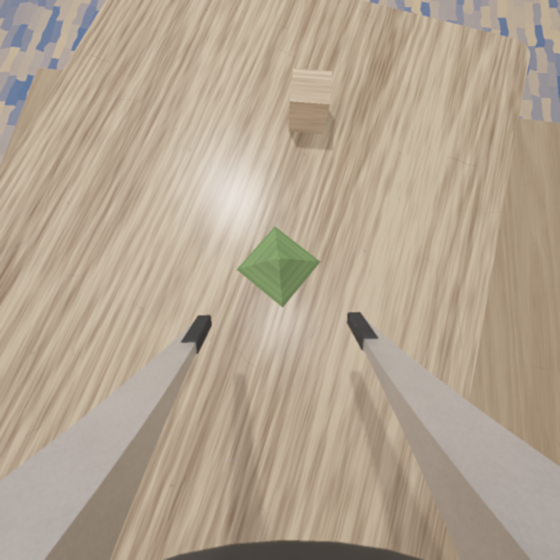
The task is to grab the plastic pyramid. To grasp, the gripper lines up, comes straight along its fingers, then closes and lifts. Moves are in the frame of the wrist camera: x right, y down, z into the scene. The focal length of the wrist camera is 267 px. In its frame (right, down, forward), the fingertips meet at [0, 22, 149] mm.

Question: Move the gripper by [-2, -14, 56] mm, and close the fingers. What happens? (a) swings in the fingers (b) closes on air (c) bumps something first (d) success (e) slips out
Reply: e

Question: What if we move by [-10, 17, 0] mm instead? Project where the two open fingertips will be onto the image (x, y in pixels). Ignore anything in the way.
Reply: [193, 351] and [328, 348]

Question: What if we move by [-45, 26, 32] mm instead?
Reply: [158, 352] and [269, 349]

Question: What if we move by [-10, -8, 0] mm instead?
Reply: [193, 306] and [327, 304]
